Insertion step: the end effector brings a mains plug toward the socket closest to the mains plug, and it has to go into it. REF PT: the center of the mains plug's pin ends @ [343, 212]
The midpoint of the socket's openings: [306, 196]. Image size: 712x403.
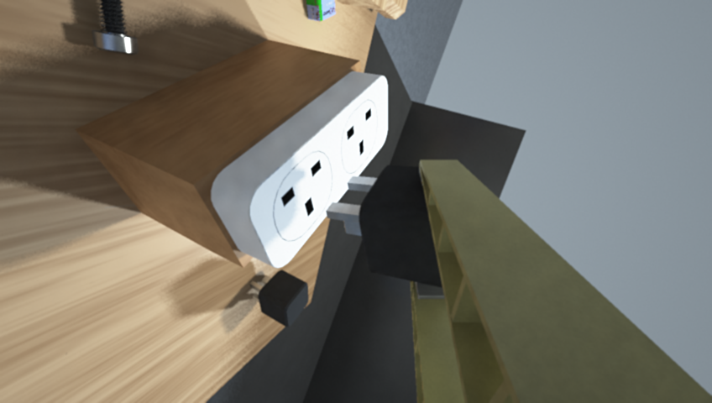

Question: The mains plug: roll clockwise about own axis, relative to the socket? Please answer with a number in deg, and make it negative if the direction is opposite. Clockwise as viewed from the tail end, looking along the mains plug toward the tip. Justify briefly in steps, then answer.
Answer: Across its tip, its midline runs from [339, 191] to [347, 230]
Matched to the socket, that would run from [337, 193] to [348, 228]
So it's rolled about 7° clockwise
Answer: 7
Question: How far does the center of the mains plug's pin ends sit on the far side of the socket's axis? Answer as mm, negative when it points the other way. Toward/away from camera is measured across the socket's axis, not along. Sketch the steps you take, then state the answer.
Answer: Tip at [343, 212], socket at [306, 196]
Gap along the axis ≈ 20.3 mm
Pushed straight in, it lands at [308, 199]
Its miss has a component of 2.3 px further from the camera
Scale that way ≈ 1.08 px/mm
Offset = 2.3 / 1.08 = 2.1 mm
Answer: 2.1
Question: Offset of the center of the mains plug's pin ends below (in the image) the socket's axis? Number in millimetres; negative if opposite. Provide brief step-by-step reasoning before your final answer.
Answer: Tip at [343, 212], socket at [306, 196]
Gap along the axis ≈ 20.3 mm
Pushed straight in, it lands at [308, 199]
Its miss has a component of 2.5 px toward the bottom of the picture
Scale that way ≈ 2.04 px/mm
Offset = 2.5 / 2.04 = 1.2 mm
Answer: 1.2
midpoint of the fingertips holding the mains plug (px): [429, 209]
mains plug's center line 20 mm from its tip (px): [383, 217]
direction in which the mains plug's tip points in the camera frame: [-0.92, -0.11, 0.37]
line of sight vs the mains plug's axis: 65 degrees
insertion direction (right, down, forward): [-0.88, -0.29, 0.37]
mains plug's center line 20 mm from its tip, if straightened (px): [381, 225]
